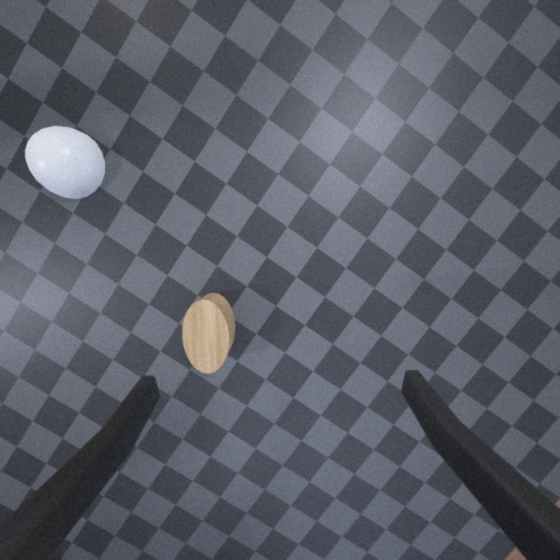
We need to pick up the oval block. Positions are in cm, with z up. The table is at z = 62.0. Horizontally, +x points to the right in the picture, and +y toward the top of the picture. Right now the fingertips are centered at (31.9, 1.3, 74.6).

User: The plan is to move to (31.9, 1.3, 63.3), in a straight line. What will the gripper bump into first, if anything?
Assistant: The oval block

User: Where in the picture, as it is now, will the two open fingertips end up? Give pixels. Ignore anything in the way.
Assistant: (218, 317) and (339, 314)

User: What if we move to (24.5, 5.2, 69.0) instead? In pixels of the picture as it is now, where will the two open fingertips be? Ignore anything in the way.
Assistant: (74, 278) and (243, 275)

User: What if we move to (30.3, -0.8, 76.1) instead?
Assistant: (100, 462) and (376, 456)

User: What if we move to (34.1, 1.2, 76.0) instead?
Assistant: (201, 410) and (481, 404)

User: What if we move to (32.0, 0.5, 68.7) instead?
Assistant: (201, 351) and (360, 348)

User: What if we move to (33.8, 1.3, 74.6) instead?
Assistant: (203, 387) and (447, 382)

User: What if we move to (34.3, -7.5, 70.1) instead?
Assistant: (237, 480) and (399, 477)

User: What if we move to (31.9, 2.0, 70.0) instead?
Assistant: (192, 335) and (367, 331)

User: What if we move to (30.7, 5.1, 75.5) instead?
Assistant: (110, 302) and (389, 296)
